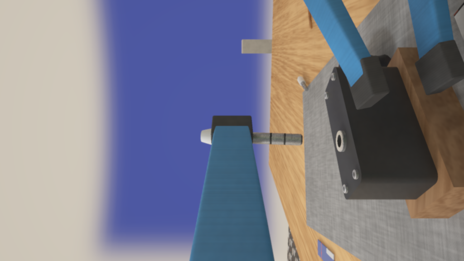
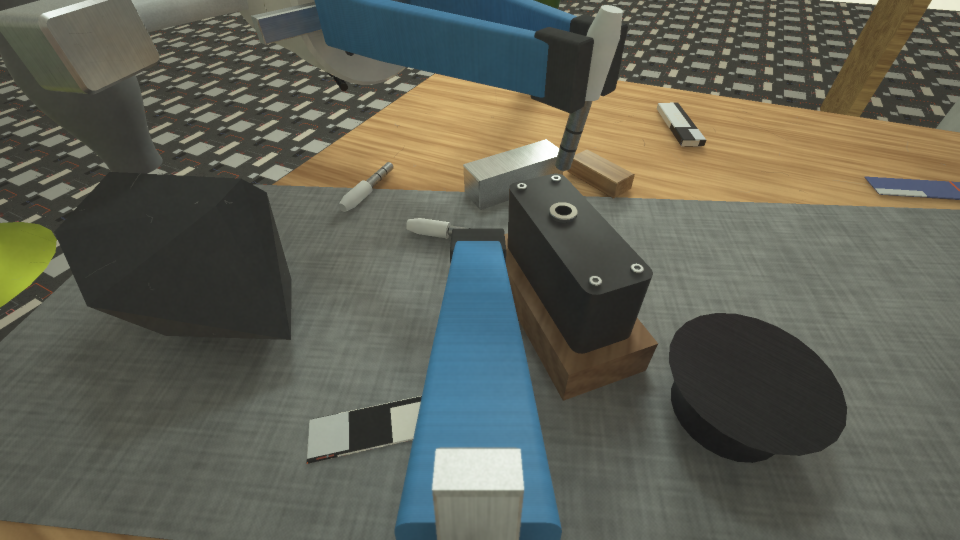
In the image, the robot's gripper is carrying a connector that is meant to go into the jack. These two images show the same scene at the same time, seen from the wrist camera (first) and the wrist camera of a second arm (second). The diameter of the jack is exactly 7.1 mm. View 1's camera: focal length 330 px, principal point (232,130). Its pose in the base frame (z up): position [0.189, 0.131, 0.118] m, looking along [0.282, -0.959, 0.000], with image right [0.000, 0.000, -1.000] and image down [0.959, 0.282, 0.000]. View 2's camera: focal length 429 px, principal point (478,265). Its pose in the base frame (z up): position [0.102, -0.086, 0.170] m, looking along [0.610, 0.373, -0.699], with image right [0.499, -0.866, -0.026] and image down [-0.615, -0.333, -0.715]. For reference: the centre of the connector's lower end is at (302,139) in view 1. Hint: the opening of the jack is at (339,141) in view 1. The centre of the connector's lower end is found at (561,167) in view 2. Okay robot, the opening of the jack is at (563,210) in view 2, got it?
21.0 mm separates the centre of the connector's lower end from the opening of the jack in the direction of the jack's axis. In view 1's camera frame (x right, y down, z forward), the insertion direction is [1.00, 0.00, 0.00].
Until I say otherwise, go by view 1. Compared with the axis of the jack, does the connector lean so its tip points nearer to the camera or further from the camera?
nearer
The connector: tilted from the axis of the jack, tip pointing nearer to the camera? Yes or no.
yes
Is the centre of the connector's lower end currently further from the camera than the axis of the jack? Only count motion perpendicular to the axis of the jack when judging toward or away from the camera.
no
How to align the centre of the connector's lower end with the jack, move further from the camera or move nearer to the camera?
further
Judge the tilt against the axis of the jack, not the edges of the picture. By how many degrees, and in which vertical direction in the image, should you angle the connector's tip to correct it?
2° up
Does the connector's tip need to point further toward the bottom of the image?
No
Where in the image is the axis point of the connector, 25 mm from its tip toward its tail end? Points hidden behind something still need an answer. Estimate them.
(256,138)
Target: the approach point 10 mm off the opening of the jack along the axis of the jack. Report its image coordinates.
(321,141)
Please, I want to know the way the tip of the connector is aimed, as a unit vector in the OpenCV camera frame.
[0.99, 0.03, -0.15]
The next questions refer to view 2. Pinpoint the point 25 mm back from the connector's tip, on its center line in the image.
(580,107)
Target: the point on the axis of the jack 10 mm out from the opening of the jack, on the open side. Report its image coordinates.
(566,190)
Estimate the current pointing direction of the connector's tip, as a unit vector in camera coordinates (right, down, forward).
[-0.12, 0.66, 0.74]
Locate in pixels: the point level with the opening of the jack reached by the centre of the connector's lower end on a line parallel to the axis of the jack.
(556,210)
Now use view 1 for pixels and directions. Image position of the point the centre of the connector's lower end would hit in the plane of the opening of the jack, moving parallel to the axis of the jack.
(341,139)
